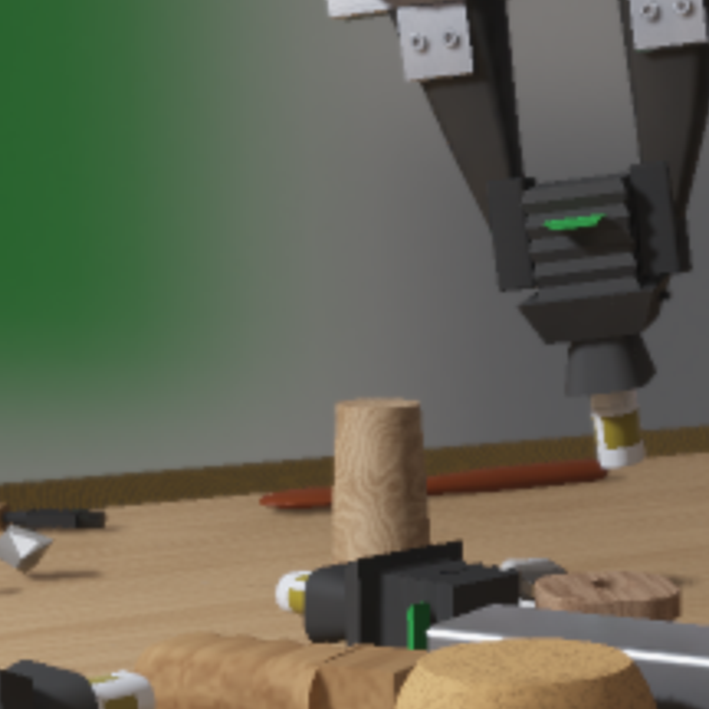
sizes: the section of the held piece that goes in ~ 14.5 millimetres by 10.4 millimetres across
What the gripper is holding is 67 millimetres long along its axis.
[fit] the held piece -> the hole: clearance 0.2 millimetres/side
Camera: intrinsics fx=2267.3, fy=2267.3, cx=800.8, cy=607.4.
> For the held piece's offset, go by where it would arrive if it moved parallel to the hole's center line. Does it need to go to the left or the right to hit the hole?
left

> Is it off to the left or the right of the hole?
right

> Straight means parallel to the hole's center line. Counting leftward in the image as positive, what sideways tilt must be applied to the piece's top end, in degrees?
-9°
